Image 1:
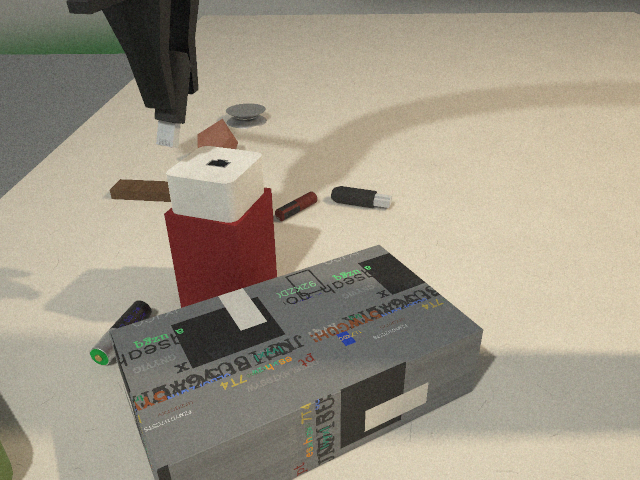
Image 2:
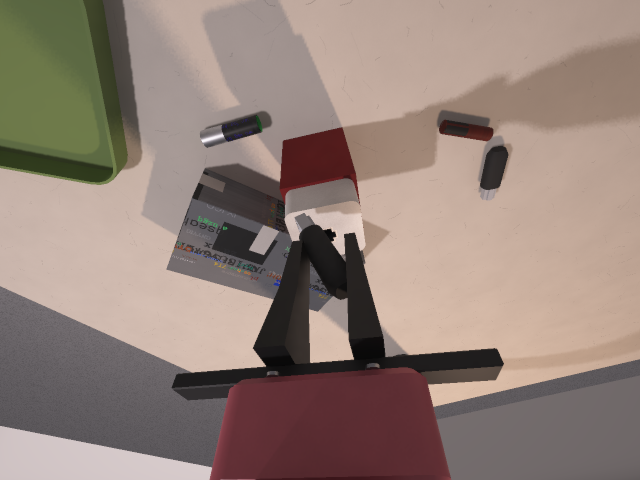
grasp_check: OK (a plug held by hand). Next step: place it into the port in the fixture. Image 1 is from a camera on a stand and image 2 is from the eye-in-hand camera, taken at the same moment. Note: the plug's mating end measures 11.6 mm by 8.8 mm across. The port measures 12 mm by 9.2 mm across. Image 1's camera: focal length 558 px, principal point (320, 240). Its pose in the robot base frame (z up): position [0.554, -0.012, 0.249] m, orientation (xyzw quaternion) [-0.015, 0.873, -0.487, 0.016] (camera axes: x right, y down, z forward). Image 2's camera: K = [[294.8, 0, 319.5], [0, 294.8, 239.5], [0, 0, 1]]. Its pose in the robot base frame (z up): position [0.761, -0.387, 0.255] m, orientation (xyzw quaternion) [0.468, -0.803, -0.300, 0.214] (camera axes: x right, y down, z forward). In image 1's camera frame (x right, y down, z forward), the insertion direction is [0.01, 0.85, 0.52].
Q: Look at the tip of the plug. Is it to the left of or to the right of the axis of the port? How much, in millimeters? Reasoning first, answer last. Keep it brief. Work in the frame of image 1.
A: Leading end at (167, 145), port at (218, 163)
Gap along the axis ≈ 13.4 mm
Pushed straight in, it lands at (170, 165)
Its miss has a component of 47.6 px to the left
Scale that way ≈ 1.61 px/mm
Offset = 47.6 / 1.61 = 29.6 mm
=> 29.6 mm left
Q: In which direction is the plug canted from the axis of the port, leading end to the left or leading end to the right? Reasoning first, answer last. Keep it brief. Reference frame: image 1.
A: Leading end at (167, 145)
50 mm back along its center line: (175, 62)
If it were straight, that would be at (153, 63)
The difference has a component of 21.2 px to the right
At about 1.76 px/mm, that's 21.2 / 1.76 = 12.0 mm
Its back end leans asin(12.0 / 50) = 14° that way, so its leading end points to the left
=> Left
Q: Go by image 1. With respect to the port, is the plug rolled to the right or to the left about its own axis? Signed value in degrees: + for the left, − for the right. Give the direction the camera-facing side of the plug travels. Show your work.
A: Across its leading end, its midline runs from (159, 144) to (175, 147)
Matched to the port, that would run from (159, 144) to (175, 147)
So it's rolled about 0°
=> 0
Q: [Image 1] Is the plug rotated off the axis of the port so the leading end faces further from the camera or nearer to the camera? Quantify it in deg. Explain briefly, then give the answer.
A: If it were straight, the plug would be seen about 69° from end-on
It's seen about 84° from end-on
Its back end leans 84 - 69 = 15° further from the camera, so its leading end points nearer to the camera
=> 15° nearer
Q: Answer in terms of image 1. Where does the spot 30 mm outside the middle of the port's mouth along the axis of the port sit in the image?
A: (212, 118)
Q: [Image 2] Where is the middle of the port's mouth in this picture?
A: (327, 235)
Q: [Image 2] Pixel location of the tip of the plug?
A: (301, 221)
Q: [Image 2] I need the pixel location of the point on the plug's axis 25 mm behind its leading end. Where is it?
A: (318, 248)
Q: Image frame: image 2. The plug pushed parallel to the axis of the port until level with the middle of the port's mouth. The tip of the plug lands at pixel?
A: (301, 208)
